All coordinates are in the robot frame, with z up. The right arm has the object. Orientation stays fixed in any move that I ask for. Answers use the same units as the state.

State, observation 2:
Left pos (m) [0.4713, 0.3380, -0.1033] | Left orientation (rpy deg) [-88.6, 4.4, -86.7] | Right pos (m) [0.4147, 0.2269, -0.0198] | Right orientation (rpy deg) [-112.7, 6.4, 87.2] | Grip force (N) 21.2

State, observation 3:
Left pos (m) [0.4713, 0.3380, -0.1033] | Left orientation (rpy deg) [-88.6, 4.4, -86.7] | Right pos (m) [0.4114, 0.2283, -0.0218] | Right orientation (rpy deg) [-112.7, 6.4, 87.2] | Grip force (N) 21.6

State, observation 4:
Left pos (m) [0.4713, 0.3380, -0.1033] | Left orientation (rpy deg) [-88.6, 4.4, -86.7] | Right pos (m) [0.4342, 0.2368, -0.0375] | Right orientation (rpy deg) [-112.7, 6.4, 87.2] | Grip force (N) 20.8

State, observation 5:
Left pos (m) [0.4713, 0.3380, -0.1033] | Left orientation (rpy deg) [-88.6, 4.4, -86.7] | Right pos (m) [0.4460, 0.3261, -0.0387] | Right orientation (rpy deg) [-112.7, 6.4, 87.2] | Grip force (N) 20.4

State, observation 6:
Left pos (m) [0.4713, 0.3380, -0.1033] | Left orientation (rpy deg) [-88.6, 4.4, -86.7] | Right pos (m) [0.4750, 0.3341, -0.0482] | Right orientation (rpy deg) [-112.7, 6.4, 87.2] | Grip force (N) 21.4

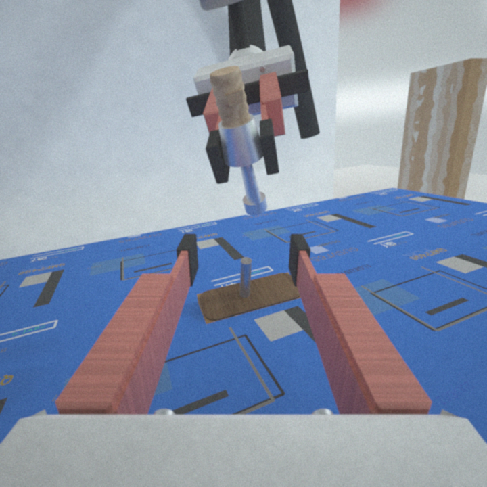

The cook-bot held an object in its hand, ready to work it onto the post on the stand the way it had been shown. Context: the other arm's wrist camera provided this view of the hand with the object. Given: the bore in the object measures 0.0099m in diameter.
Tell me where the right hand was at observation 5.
[0.4460, 0.3261, -0.0387]
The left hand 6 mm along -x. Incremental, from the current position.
[-0.0060, 0.0000, 0.0000]
